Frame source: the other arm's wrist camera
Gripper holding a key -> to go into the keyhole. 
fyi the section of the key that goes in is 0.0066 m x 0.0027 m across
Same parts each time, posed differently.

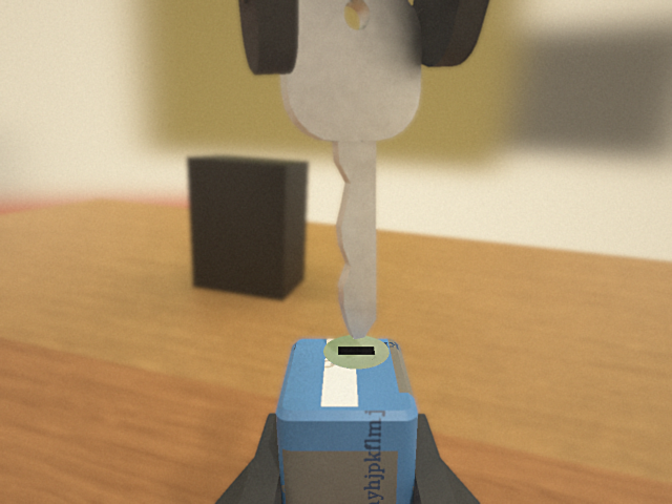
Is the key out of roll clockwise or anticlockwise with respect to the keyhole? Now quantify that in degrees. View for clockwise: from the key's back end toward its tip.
anticlockwise, 22°
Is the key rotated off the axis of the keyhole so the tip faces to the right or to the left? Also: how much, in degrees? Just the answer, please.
right, 1°
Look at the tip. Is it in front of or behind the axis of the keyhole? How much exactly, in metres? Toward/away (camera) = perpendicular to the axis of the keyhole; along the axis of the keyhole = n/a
in front, 0.004 m
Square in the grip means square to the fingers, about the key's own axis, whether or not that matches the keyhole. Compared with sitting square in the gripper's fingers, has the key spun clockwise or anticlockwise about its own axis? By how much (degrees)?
0°
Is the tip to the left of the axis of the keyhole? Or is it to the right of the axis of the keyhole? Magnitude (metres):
0.000 m
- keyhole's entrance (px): (356, 350)
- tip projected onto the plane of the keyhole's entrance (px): (356, 361)

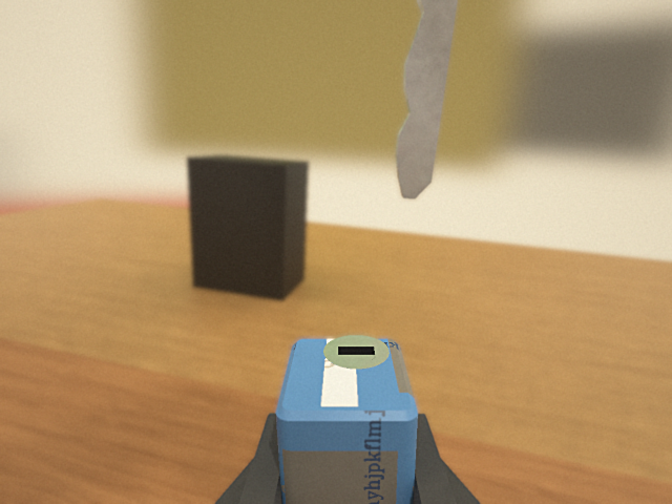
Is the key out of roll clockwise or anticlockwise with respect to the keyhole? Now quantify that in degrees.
clockwise, 1°
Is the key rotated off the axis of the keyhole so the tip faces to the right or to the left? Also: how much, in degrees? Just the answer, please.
left, 5°
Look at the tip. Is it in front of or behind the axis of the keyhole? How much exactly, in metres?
in front, 0.001 m
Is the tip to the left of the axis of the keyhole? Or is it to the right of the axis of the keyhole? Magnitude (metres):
right, 0.009 m
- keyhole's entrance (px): (356, 350)
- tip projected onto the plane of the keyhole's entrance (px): (402, 354)

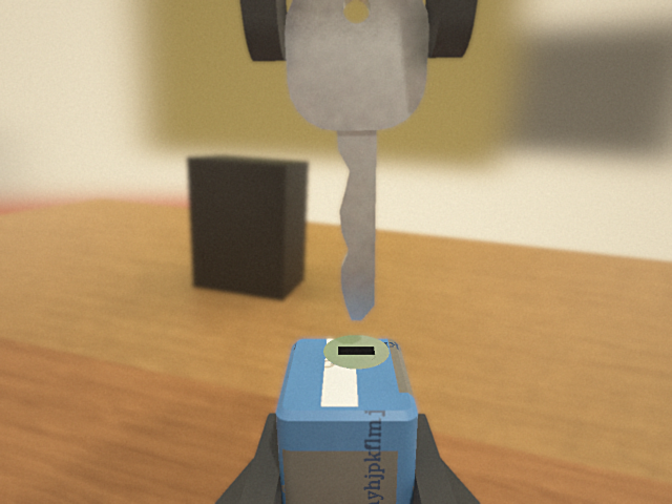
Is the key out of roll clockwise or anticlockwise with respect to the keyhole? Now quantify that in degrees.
0°
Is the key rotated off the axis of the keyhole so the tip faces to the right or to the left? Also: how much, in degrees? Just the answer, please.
0°
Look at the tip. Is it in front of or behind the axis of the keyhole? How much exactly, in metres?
0.000 m
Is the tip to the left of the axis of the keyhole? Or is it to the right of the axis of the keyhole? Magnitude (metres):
0.000 m
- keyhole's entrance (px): (356, 350)
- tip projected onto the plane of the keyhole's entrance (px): (356, 350)

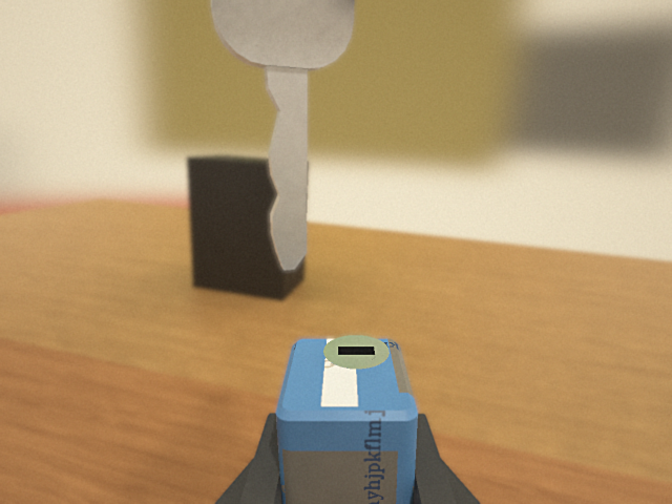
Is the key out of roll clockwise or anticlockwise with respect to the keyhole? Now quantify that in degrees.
anticlockwise, 20°
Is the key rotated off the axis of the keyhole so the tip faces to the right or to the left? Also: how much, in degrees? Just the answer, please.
left, 2°
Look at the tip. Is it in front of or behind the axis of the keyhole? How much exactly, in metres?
behind, 0.001 m
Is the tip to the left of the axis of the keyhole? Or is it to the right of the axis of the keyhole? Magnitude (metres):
left, 0.012 m
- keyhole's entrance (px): (356, 350)
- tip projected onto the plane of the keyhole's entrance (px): (291, 349)

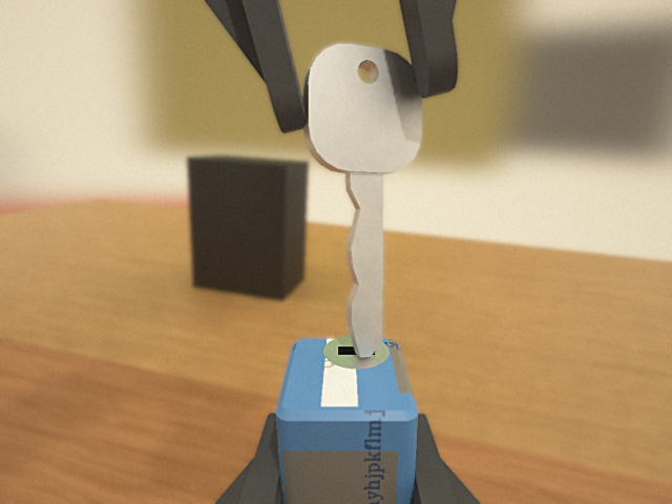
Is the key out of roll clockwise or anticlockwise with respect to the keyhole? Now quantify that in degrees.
anticlockwise, 20°
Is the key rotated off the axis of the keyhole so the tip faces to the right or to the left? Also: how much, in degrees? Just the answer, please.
0°
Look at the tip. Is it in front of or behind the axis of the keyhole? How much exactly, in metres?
in front, 0.002 m
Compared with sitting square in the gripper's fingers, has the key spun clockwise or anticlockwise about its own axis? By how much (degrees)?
anticlockwise, 21°
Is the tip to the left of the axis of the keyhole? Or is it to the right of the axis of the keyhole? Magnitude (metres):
right, 0.001 m
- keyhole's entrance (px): (356, 350)
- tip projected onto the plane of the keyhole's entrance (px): (363, 357)

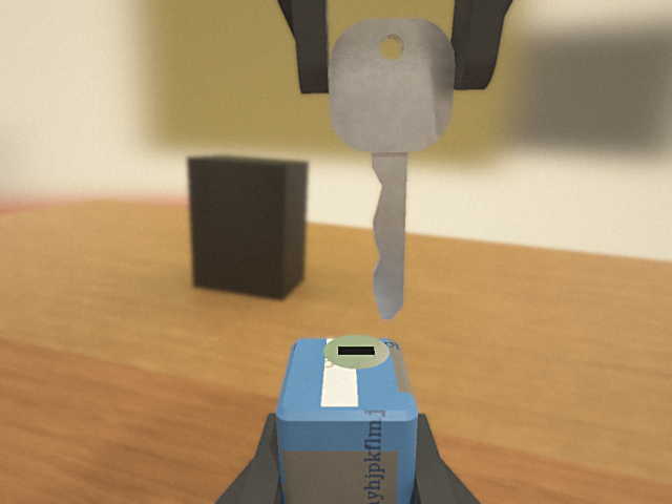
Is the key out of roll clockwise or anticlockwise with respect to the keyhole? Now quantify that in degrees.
0°
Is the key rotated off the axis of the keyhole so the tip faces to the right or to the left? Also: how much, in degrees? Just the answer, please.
0°
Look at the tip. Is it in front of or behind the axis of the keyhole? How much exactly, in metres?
behind, 0.008 m
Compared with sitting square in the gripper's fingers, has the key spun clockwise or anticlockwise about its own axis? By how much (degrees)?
0°
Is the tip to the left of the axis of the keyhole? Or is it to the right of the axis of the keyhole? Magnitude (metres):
right, 0.006 m
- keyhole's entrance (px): (356, 350)
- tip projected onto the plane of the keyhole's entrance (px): (385, 330)

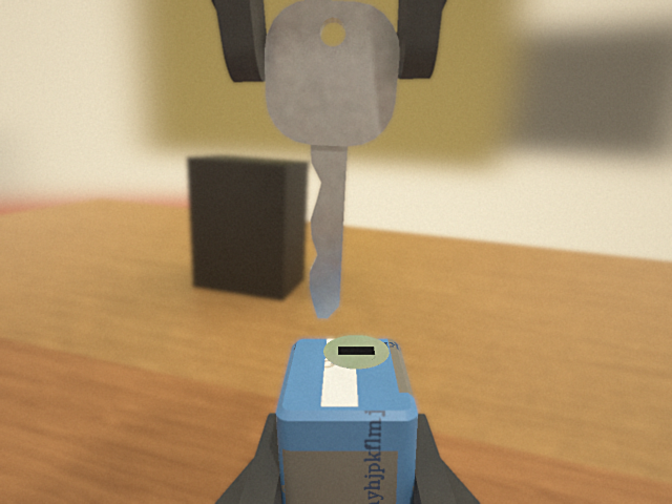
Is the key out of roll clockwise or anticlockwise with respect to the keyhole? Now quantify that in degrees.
0°
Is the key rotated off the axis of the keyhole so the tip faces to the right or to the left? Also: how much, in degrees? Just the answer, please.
left, 3°
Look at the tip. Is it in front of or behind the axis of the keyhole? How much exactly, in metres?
behind, 0.006 m
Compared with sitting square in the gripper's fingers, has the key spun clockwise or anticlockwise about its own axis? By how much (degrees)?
0°
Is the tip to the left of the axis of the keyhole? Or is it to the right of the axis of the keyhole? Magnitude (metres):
left, 0.007 m
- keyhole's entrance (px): (356, 350)
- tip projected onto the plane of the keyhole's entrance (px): (323, 337)

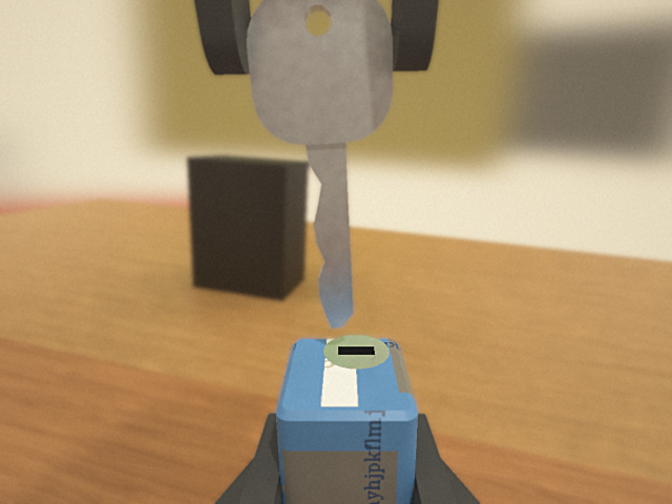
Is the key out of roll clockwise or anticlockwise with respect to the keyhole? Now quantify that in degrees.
0°
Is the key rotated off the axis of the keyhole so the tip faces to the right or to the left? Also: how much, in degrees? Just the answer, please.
right, 2°
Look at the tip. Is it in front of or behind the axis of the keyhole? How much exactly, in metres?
behind, 0.001 m
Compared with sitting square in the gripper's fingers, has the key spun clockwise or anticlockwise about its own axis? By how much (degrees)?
0°
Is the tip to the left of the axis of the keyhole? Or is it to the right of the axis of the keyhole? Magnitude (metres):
left, 0.004 m
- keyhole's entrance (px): (356, 350)
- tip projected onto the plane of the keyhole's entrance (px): (337, 348)
